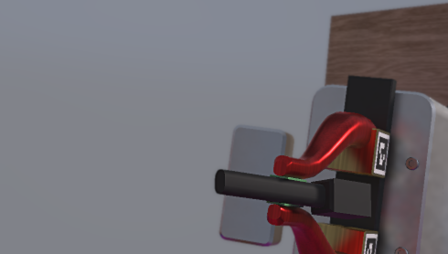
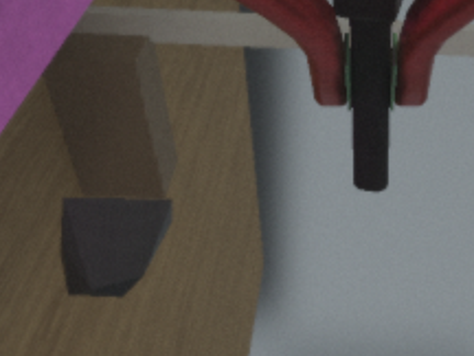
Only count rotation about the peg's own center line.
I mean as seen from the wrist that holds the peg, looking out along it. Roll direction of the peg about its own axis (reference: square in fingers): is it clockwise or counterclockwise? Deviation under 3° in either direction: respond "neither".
Clockwise
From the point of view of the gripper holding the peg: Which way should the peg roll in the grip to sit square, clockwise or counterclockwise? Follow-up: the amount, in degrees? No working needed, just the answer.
Counterclockwise, 11.6°
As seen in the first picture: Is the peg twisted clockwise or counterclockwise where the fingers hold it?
Counterclockwise
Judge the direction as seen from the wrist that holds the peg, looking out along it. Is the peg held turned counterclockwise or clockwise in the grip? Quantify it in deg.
Clockwise, 11.6°
